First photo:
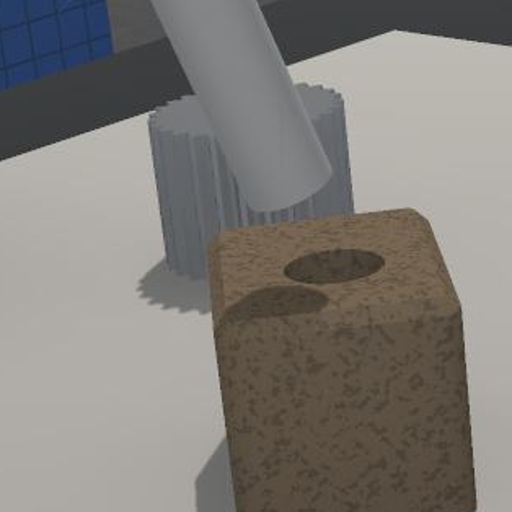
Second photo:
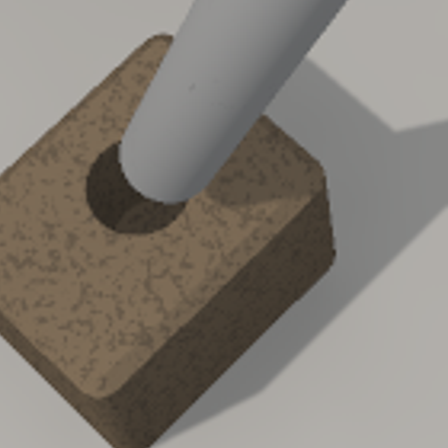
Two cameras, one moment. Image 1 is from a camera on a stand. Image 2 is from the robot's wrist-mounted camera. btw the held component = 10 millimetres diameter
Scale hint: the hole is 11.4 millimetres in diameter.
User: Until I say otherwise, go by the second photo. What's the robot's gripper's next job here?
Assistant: Swing the held component's top 12.6° to the left and 13.4° away from the viewer, pivoting on its leading end. Shift the held component 4.0 mm to the left and 2.4 mm away from the viewer. Then guide it straight in.
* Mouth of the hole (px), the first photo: (334, 266)
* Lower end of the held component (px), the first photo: (290, 187)
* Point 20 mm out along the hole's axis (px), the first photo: (316, 91)
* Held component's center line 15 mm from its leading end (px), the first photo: (234, 66)
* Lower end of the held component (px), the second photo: (168, 154)
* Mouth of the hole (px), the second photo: (138, 185)
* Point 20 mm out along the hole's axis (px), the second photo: (110, 107)
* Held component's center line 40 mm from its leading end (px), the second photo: (245, 33)
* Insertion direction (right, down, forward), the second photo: [0.10, 0.40, 0.91]
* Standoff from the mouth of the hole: 10.5 mm
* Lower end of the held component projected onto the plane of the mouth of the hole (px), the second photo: (180, 193)
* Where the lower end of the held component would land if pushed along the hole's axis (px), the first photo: (300, 277)

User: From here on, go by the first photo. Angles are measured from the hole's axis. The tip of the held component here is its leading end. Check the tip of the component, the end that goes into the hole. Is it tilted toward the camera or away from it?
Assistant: Away from it
